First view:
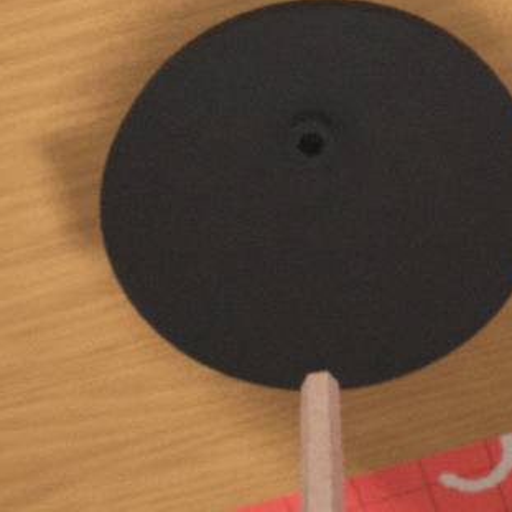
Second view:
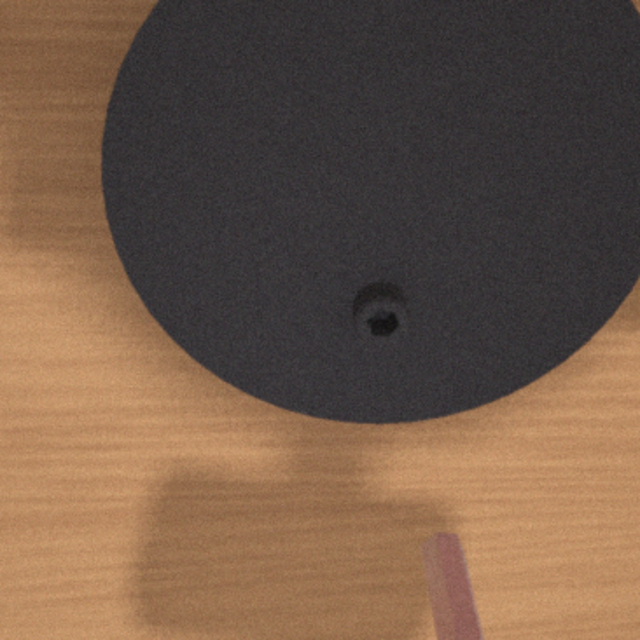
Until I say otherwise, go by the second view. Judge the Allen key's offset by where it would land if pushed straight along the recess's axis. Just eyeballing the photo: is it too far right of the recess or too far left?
It's too far right.
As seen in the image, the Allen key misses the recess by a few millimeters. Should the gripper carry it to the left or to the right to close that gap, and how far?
To the left, 2 mm
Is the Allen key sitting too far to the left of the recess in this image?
No
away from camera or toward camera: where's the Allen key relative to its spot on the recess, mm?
toward camera, 4 mm
